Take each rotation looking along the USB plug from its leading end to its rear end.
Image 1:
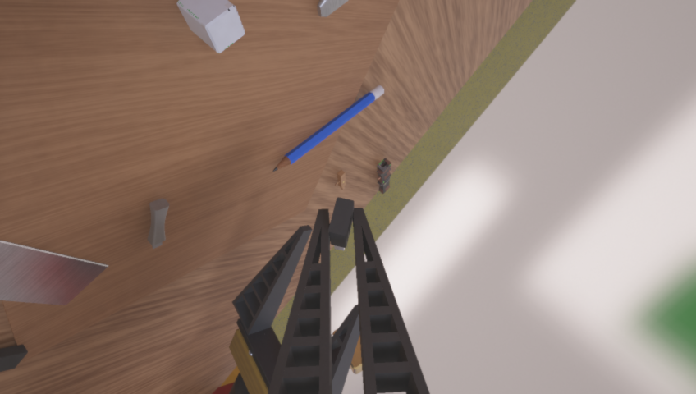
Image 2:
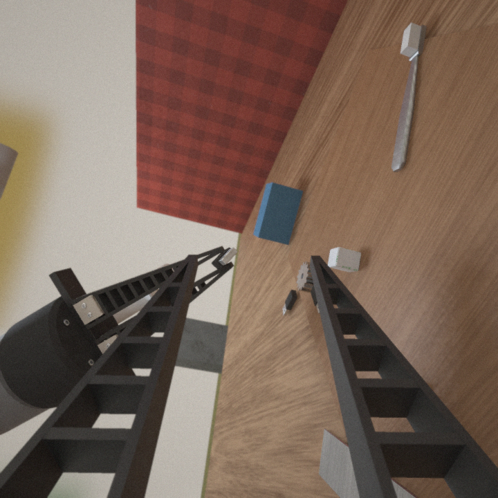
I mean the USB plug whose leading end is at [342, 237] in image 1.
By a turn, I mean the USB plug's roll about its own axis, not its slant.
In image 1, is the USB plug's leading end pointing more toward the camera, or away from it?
Away
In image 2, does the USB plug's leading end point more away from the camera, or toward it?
Toward
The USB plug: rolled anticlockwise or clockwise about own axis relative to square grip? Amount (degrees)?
16° anticlockwise
